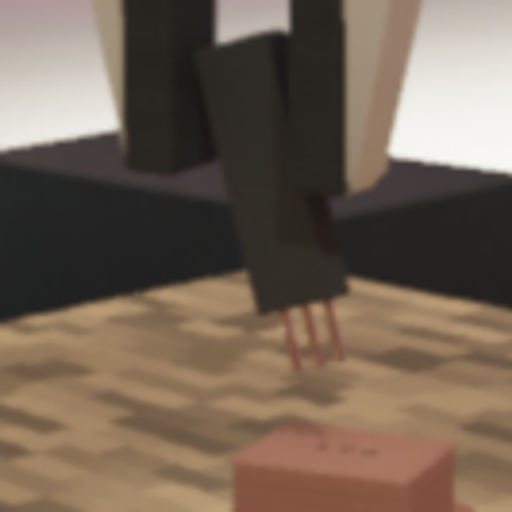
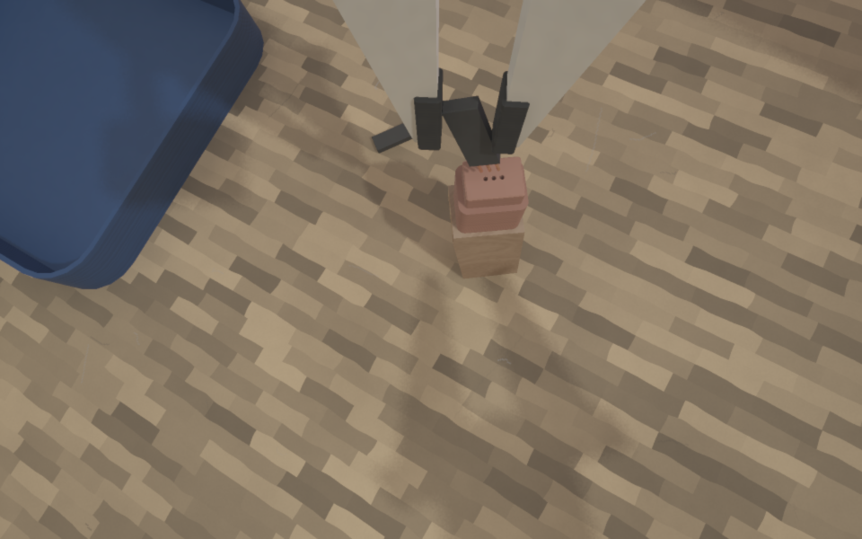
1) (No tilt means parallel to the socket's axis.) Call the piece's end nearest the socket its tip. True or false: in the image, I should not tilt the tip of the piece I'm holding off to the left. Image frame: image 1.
False
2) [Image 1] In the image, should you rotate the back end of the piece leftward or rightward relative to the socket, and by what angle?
Rightward, 13.8°
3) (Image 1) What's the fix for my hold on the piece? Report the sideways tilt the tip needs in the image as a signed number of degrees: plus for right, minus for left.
-13.8°
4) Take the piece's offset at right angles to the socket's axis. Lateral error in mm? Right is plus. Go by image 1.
-2 mm
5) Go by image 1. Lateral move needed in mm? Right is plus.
2 mm
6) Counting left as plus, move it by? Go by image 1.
-2 mm
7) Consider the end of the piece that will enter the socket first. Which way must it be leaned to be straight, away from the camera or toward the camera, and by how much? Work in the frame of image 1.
Away from the camera, 12.4°
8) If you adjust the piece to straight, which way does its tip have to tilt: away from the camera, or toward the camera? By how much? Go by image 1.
Away from the camera, 12.4 degrees
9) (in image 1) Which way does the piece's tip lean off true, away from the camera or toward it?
Toward
